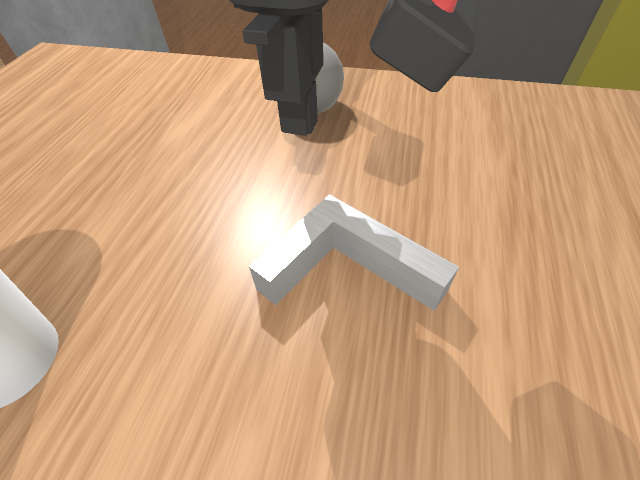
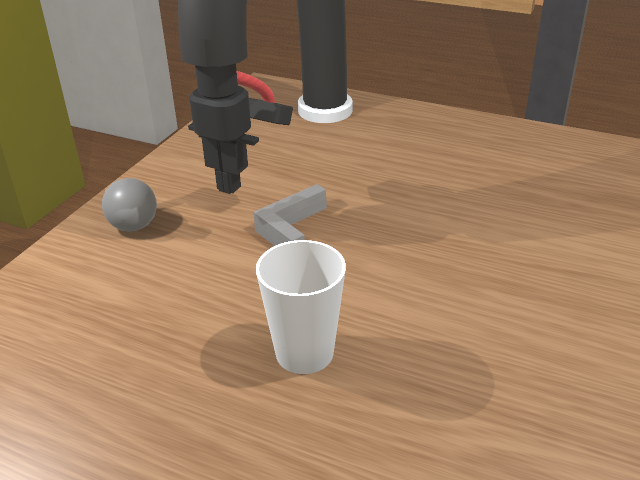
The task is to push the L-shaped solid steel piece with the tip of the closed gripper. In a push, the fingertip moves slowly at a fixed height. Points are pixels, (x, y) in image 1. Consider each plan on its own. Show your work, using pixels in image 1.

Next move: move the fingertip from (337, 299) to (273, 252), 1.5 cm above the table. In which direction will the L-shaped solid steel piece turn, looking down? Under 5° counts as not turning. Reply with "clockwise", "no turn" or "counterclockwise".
Center of mass: (347, 251)
Looking along the push, its line passes 3.3 cm left of the center of mass.
Pushing on the left turns it clockwise.
Answer: clockwise

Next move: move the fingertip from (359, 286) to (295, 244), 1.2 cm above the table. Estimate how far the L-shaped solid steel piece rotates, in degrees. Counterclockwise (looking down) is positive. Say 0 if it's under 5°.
Center of mass: (347, 251)
Looking along the push, its line passes 1.6 cm left of the center of mass.
Pushing on the left turns it clockwise.
Answer: -9

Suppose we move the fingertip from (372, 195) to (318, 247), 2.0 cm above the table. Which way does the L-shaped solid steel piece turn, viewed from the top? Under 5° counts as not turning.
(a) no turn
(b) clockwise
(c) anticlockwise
Center of mass: (347, 251)
Looking along the push, its line passes 1.5 cm right of the center of mass.
Pushing on the right turns it counterclockwise.
Answer: c

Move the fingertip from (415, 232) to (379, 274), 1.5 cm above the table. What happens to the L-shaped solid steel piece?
Center of mass: (347, 251)
Looking along the push, its line passes 2.8 cm left of the center of mass.
Pushing on the left turns it clockwise.
Answer: It slides, and turns clockwise by about 35° (seen from above).

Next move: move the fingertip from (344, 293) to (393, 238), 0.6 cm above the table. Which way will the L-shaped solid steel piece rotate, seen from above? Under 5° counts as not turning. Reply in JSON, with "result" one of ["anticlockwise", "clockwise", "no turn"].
Center of mass: (347, 251)
Looking along the push, its line passes 1.6 cm right of the center of mass.
Pushing on the right turns it counterclockwise.
Answer: {"result": "anticlockwise"}
